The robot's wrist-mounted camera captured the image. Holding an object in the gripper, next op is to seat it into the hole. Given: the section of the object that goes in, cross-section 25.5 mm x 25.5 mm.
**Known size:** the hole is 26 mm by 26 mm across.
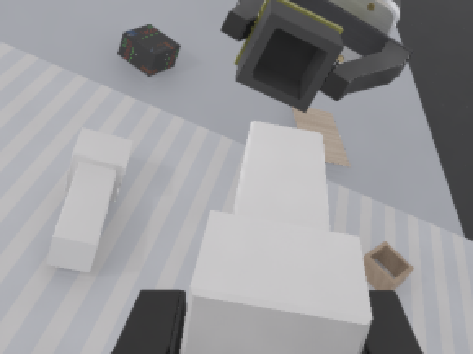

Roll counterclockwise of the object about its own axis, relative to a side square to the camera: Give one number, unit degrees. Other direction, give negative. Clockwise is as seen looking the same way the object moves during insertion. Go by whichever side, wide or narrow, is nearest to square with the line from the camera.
-7
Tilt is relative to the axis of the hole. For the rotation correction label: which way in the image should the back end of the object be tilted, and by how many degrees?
Right, 2°
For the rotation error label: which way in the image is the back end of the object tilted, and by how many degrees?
Left, 2°
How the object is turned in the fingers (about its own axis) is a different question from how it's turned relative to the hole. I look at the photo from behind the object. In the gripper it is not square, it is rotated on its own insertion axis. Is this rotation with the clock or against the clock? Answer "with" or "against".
with
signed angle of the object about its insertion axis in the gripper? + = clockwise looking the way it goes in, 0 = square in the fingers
+10°
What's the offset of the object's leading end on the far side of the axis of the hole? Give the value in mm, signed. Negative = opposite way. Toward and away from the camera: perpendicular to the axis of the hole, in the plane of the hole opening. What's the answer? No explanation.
+10
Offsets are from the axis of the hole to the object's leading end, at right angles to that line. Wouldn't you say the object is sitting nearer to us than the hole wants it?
No
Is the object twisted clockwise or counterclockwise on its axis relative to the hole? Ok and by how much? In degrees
counterclockwise, 17 deg
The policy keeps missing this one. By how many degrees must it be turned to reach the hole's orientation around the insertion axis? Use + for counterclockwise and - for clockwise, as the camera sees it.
-17°
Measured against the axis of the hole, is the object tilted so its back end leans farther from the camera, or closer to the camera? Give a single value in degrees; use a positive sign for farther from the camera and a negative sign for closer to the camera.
-3
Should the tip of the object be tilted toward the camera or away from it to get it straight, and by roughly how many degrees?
Toward the camera, 3°
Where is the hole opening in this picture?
x=288, y=64
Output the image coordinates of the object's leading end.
x=280, y=159
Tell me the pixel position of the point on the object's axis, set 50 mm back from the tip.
x=274, y=242
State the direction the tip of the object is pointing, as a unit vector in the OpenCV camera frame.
[0.04, -0.40, 0.92]
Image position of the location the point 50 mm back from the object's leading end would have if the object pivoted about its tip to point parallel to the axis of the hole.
x=283, y=250
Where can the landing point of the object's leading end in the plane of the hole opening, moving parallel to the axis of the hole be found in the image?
x=278, y=86
